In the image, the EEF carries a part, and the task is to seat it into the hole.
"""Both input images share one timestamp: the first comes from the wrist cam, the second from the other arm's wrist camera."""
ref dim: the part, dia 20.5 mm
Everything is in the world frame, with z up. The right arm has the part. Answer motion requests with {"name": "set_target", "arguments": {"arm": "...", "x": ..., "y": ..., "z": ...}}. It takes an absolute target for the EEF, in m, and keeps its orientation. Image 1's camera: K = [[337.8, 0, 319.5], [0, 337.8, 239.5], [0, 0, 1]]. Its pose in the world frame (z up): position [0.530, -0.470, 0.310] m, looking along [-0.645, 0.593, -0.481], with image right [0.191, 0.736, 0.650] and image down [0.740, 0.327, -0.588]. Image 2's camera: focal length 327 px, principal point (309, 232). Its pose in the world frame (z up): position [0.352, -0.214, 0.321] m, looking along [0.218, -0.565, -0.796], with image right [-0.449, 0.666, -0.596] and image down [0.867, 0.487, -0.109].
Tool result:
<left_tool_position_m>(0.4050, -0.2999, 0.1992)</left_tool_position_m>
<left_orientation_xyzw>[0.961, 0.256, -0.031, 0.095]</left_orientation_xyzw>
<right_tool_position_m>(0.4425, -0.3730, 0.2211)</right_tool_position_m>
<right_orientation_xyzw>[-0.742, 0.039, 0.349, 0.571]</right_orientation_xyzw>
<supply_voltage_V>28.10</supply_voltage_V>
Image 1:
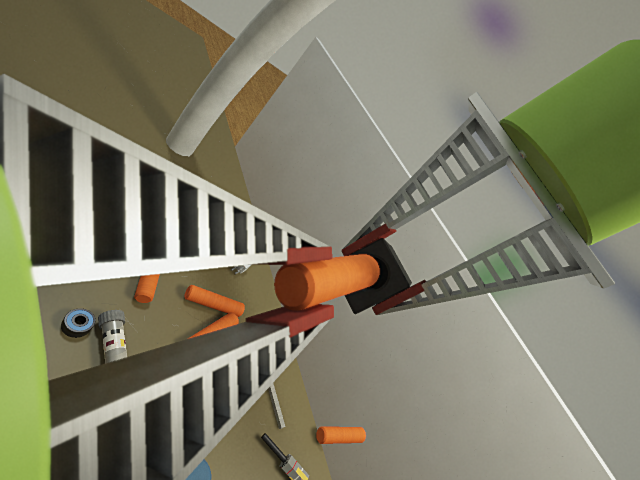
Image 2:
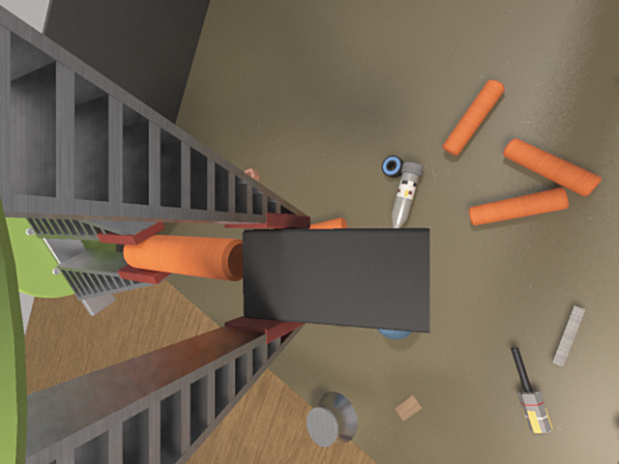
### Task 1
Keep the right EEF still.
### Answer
{"name": "set_target", "arguments": {"arm": "right", "x": 0.4425, "y": -0.3730, "z": 0.2211}}
